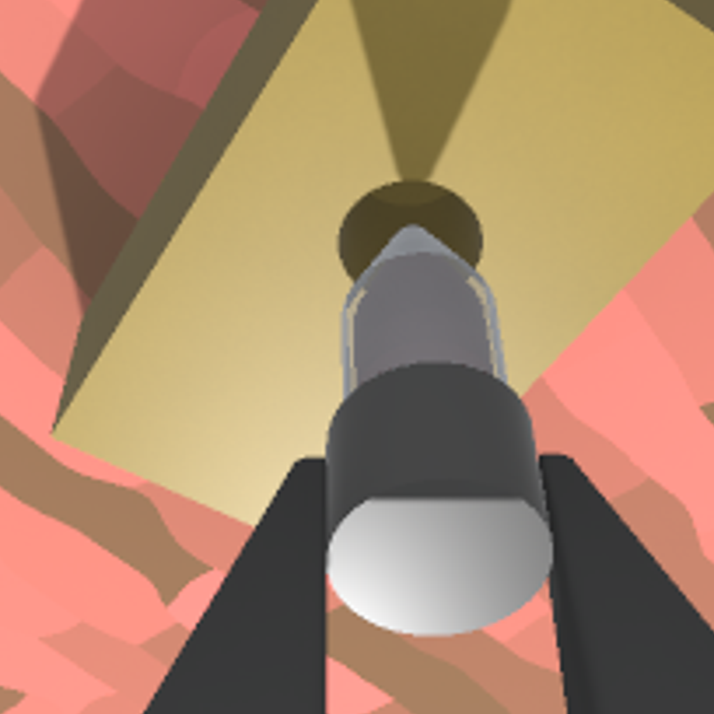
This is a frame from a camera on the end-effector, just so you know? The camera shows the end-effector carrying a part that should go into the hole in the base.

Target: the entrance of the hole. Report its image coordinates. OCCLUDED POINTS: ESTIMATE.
x=410, y=244
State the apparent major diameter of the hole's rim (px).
145
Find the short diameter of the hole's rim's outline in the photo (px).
123
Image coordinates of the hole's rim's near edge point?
x=409, y=180
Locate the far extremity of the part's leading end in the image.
x=412, y=257
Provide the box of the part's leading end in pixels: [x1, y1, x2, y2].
[394, 226, 430, 257]
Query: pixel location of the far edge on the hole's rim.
x=410, y=304
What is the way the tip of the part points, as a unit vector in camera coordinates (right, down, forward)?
[-0.01, -0.72, 0.70]
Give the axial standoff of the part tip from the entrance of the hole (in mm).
4
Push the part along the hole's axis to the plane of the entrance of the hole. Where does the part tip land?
x=411, y=218
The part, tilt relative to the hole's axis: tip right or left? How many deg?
2° left
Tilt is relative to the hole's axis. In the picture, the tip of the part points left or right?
left
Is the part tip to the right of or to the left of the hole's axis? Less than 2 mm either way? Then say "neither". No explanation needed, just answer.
neither
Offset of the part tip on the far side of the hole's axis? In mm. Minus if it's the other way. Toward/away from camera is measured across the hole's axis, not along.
-3
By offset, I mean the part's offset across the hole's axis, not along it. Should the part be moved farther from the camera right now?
Yes
